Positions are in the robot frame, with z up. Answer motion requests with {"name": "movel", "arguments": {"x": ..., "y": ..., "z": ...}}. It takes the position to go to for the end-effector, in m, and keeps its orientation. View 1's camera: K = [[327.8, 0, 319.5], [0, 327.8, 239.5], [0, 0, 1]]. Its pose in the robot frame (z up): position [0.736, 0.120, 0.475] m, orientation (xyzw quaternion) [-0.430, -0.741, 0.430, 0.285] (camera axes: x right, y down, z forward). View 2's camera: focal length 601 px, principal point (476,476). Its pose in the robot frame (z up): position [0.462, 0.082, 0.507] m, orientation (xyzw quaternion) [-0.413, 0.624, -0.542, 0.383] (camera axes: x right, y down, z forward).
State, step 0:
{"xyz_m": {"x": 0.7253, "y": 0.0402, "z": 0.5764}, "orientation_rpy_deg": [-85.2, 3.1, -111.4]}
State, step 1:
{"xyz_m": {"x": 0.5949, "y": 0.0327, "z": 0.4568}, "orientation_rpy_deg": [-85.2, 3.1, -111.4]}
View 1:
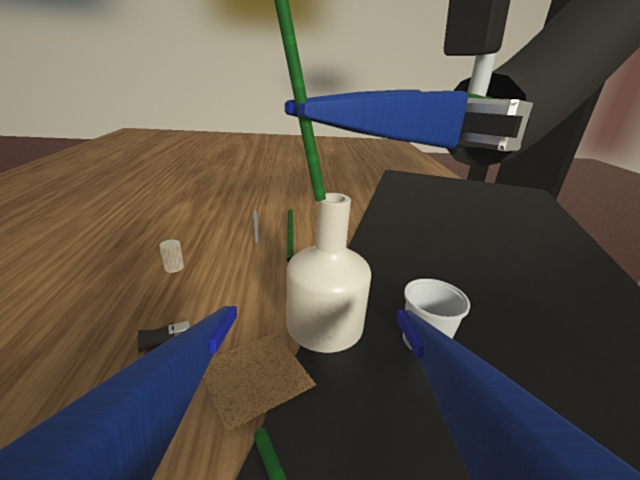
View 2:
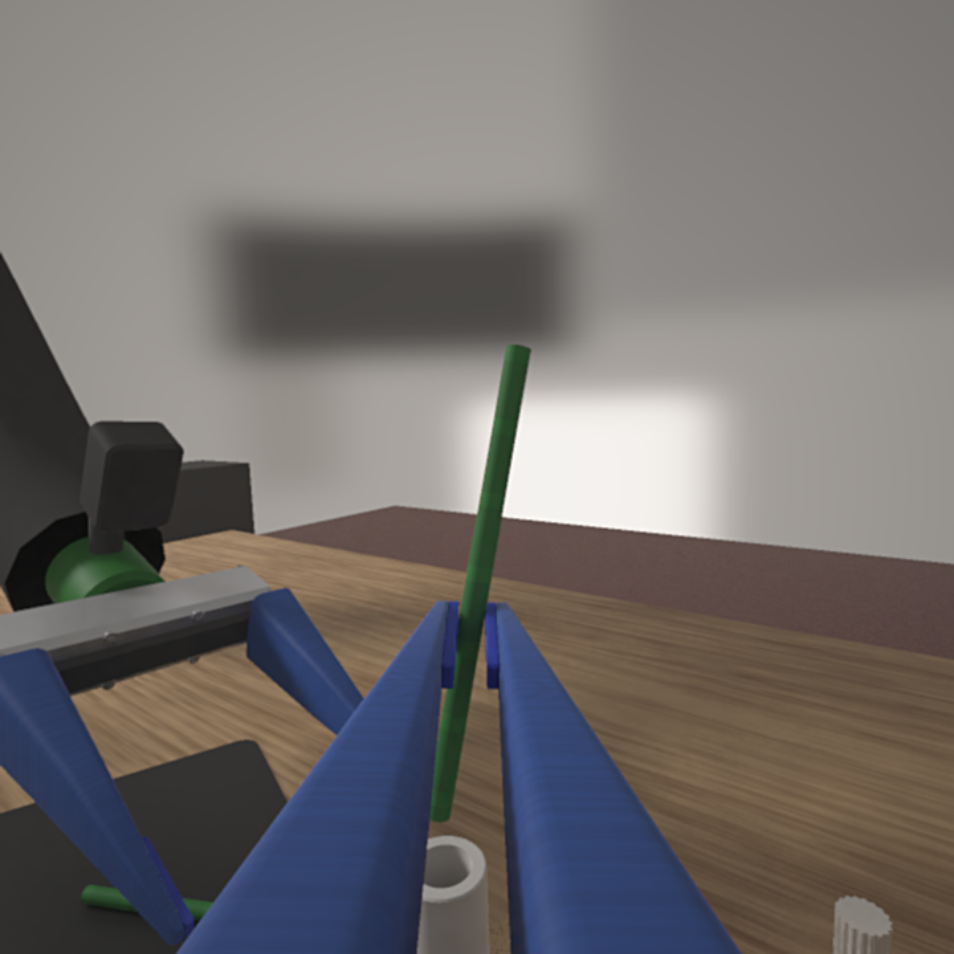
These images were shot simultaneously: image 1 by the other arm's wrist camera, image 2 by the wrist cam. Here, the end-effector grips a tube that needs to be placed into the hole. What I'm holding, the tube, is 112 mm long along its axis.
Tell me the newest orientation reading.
[-85.2, 3.1, -111.4]
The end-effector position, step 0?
{"x": 0.7253, "y": 0.0402, "z": 0.5764}
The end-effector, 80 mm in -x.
{"name": "movel", "arguments": {"x": 0.5149, "y": 0.0327, "z": 0.4568}}
